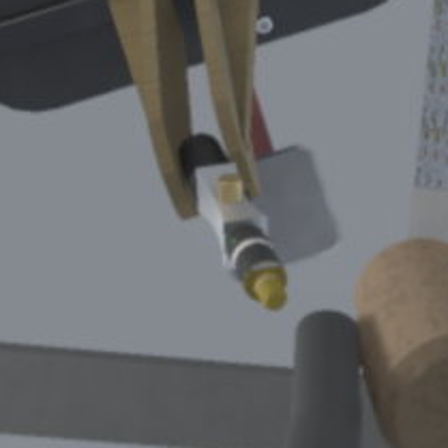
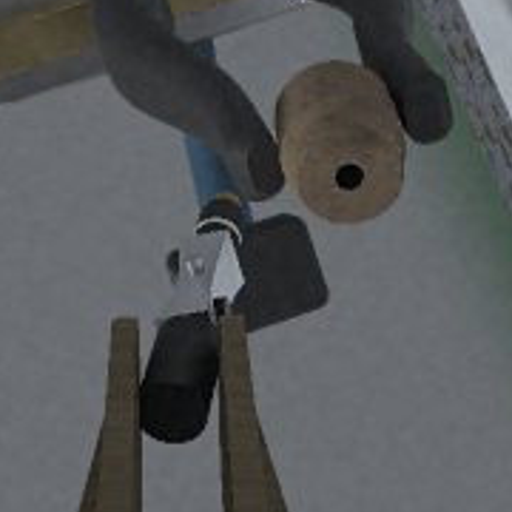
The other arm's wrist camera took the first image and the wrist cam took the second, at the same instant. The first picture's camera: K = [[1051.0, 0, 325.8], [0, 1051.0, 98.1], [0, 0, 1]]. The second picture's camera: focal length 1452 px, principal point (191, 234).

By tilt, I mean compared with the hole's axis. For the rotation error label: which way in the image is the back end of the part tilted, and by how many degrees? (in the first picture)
Left, 9°

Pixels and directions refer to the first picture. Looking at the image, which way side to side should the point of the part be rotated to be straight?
Left

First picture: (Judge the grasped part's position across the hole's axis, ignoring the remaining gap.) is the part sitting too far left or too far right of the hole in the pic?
too far left

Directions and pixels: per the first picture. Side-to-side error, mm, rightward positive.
-18.5 mm

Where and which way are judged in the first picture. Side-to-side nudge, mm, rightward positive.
18.5 mm

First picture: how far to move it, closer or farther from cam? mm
closer, 0.9 mm

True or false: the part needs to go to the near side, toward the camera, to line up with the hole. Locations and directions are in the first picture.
True
